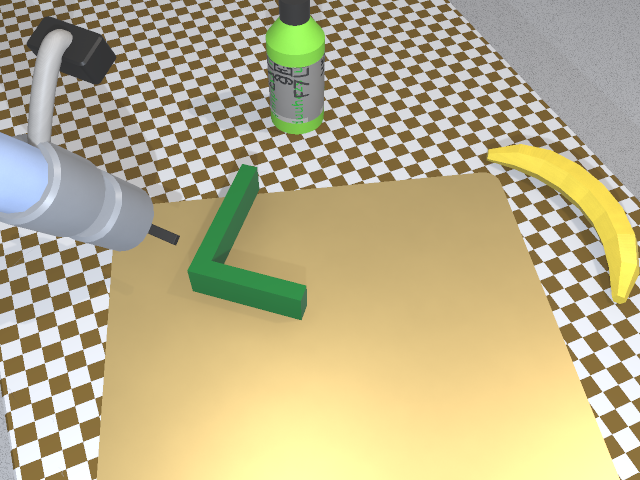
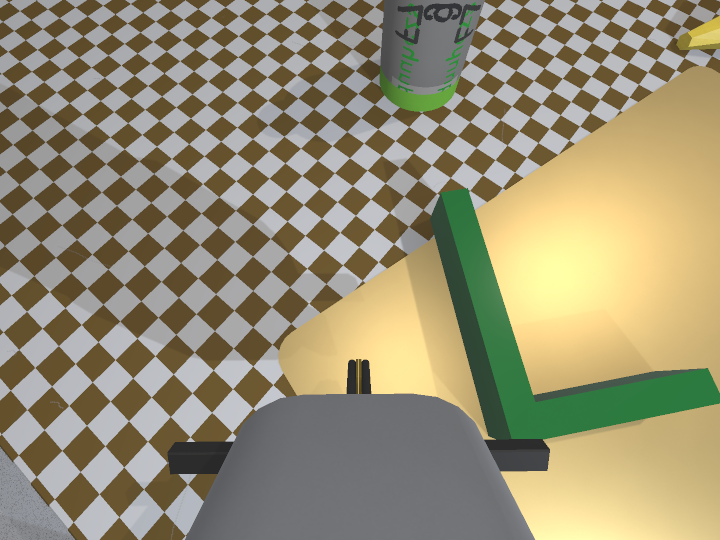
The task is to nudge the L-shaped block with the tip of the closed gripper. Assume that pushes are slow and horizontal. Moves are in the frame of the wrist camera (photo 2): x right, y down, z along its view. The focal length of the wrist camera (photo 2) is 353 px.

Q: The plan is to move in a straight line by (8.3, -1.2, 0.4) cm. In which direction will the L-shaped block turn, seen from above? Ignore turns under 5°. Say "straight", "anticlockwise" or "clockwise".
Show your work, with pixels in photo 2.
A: The push goes from (358, 373) to (527, 347).
In photo 2, it goes mostly right.
The center of mass is at (526, 343). Projected to the push's height, it's at (530, 342).
The push's line passes through the center of mass.
Pushing right, through the center of mass, slides it with almost no turn.
Answer: straight
